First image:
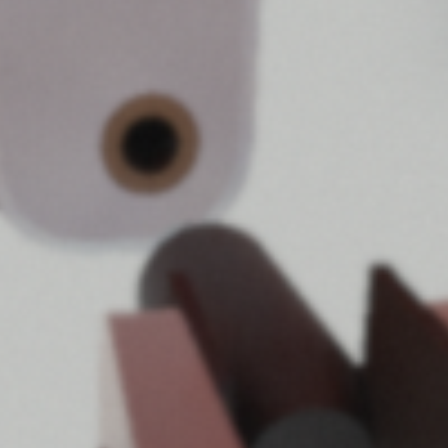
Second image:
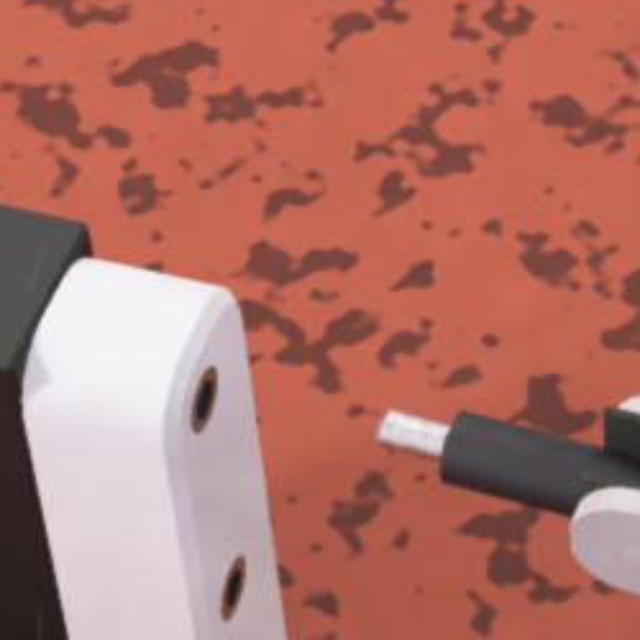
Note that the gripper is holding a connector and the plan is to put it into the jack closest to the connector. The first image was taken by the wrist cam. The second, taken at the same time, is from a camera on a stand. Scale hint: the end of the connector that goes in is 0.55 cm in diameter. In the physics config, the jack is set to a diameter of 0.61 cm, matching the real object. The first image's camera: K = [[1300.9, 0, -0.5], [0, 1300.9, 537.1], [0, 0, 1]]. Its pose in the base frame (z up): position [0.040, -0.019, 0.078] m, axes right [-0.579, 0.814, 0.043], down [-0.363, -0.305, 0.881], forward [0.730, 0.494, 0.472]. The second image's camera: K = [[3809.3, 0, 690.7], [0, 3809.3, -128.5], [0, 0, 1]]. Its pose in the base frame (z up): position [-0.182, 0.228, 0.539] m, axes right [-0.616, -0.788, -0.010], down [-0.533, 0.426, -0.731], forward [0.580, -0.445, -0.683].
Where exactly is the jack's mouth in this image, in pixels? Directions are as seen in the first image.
(150, 145)
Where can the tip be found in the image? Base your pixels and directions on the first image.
(182, 252)
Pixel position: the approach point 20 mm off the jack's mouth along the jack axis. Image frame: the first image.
(172, 192)
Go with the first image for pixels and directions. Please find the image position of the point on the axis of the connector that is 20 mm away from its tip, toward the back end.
(229, 332)
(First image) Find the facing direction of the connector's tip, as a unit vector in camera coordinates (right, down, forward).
[-0.04, -0.47, 0.88]
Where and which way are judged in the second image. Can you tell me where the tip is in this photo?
(382, 427)
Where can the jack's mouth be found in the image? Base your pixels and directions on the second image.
(204, 399)
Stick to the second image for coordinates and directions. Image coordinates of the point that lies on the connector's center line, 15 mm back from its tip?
(479, 453)
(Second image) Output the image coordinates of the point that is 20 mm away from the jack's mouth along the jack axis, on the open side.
(333, 429)
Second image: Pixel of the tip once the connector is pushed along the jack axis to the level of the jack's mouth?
(202, 386)
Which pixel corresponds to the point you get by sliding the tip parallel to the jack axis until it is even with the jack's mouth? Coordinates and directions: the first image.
(150, 176)
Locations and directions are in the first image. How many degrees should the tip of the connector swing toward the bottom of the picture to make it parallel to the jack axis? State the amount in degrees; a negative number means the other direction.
0
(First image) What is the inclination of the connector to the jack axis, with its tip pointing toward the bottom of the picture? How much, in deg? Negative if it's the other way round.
0
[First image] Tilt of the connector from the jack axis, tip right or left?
left
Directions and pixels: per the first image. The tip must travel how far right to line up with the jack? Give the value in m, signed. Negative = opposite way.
-0.0002
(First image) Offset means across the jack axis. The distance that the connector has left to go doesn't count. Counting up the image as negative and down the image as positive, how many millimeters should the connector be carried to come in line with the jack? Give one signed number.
-3.2 mm
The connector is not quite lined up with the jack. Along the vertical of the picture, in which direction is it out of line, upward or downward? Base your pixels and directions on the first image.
Downward
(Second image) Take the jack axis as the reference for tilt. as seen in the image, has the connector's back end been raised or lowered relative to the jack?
it's been lowered.
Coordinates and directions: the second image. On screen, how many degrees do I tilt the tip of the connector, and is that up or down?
2°, down
